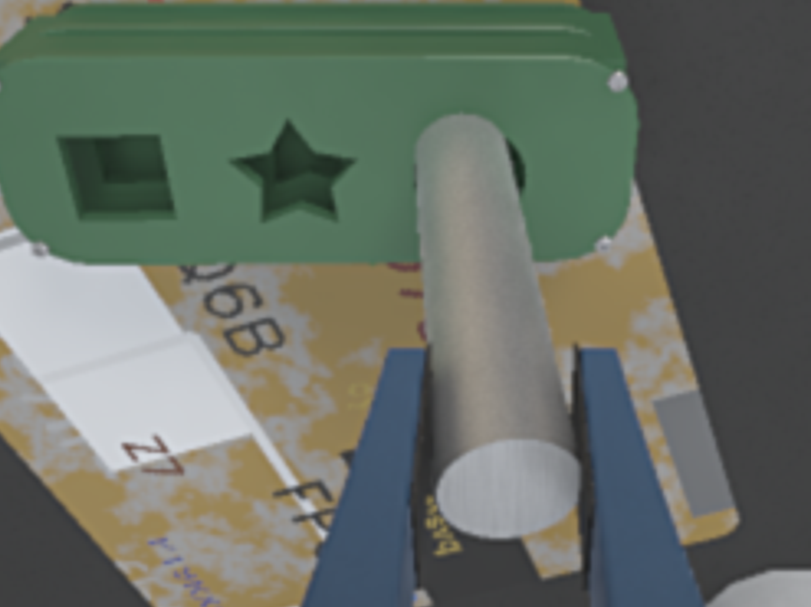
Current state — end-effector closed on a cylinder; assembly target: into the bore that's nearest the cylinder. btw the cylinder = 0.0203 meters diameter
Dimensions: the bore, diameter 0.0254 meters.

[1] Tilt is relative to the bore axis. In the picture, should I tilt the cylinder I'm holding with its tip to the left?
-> No
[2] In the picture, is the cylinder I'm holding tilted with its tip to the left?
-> Yes
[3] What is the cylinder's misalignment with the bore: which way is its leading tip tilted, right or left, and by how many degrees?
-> Left, 4.9 degrees
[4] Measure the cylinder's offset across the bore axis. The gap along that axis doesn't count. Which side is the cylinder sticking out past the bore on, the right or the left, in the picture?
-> left
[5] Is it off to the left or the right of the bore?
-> left
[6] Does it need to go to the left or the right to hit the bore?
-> right
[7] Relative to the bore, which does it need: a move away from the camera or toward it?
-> away
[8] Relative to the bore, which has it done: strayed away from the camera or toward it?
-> toward
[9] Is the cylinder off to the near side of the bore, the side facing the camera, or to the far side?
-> near
